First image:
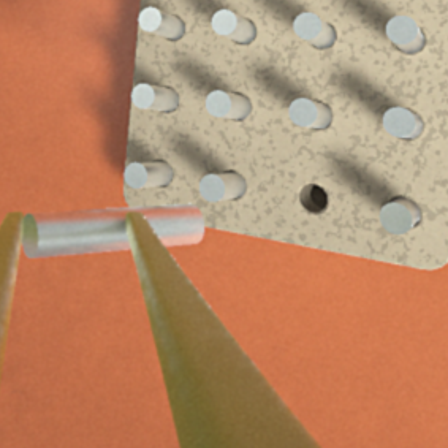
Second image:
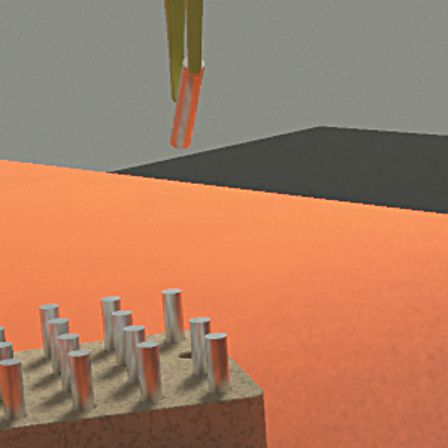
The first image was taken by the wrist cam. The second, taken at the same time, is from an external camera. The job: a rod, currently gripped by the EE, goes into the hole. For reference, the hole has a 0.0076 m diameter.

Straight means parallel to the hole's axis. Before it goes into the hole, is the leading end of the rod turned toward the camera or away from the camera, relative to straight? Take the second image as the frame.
away
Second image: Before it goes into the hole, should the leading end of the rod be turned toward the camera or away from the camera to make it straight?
toward
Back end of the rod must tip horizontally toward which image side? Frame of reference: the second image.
Left
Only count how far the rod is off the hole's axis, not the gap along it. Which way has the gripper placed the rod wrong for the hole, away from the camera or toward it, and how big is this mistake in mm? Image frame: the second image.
Toward the camera, 6.1 mm.
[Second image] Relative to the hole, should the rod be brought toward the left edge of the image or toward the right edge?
It should be brought toward the left edge.
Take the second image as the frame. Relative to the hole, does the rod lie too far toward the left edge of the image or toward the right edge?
It lies too far toward the right edge.
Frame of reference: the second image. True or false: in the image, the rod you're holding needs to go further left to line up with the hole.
True
